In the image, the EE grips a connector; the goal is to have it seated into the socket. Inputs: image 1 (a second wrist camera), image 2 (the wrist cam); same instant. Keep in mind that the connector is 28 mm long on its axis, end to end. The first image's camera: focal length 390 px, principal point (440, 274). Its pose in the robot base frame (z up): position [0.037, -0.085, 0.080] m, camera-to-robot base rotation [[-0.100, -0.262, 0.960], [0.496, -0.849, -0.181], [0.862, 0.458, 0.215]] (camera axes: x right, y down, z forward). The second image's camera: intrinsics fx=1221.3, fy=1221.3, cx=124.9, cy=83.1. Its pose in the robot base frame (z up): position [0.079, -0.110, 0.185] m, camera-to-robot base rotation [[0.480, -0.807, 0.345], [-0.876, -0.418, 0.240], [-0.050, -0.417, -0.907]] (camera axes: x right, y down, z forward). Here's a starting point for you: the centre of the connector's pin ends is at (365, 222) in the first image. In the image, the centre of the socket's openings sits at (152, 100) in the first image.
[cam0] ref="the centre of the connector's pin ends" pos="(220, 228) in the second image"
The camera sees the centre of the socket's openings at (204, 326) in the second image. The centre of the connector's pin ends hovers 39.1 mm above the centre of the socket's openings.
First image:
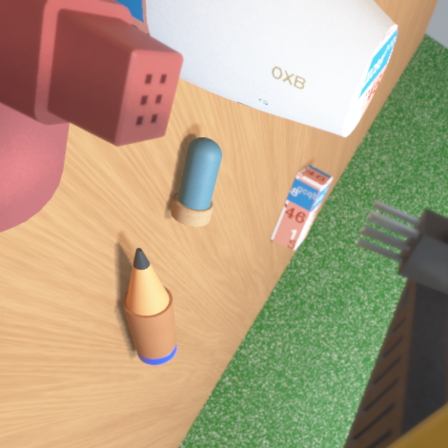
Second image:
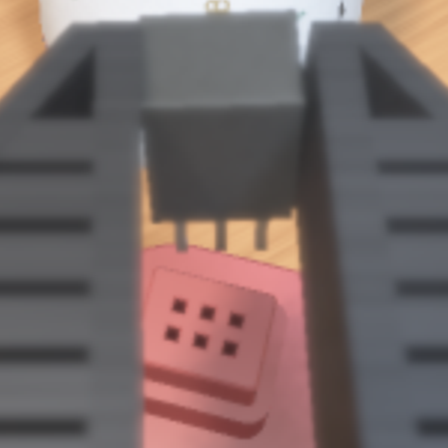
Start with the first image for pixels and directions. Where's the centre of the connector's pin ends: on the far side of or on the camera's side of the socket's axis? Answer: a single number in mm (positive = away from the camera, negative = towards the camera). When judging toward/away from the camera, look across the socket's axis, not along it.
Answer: 0.3
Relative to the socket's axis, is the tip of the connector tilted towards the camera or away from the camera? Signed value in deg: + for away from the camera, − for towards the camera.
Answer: -6
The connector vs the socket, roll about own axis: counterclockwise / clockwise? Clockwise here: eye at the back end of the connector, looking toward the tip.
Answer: counterclockwise
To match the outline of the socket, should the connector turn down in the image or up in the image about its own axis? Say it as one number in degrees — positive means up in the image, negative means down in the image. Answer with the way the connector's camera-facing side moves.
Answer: 15
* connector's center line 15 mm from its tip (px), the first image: (437, 252)
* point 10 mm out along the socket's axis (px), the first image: (213, 133)
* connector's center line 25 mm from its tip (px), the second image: (219, 78)
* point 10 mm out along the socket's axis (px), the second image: (205, 305)
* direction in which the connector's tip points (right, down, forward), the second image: [0.07, 0.54, 0.84]
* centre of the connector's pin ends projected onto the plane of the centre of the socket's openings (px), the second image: (213, 329)
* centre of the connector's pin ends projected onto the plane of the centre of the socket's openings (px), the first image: (150, 106)
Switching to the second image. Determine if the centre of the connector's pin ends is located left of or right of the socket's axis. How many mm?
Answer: right, 1.1 mm
